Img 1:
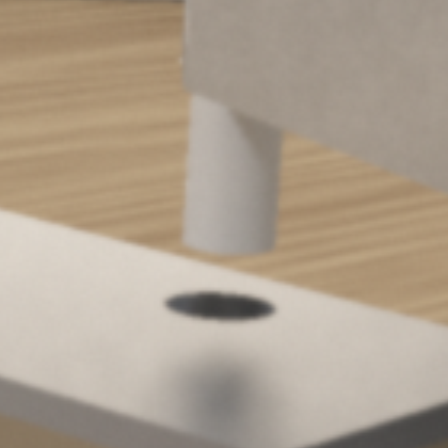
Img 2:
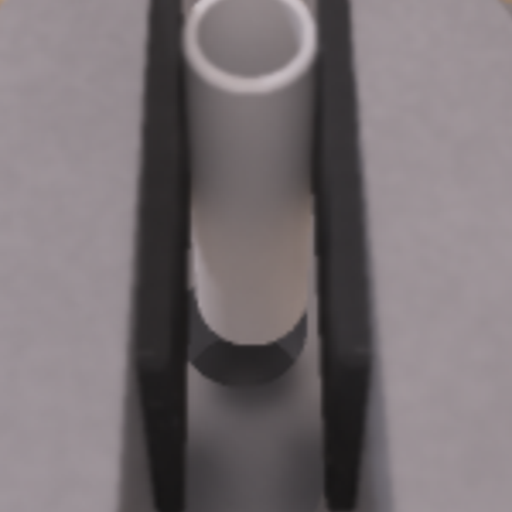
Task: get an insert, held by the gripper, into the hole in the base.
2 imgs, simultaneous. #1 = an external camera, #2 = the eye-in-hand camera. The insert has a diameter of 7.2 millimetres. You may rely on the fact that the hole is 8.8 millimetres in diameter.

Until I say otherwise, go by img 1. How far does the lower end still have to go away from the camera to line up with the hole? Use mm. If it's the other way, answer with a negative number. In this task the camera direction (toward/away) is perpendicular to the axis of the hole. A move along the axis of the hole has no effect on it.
-1
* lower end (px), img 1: (229, 243)
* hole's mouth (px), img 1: (220, 306)
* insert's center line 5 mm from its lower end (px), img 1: (233, 180)
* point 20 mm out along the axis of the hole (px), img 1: (236, 51)
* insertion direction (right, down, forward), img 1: [-0.08, 0.97, 0.22]
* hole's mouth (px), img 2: (242, 325)
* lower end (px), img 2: (251, 293)
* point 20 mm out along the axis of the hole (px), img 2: (239, 166)
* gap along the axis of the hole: 5 mm
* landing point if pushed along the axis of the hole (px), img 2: (252, 328)
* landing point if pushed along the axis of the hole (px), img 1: (225, 304)
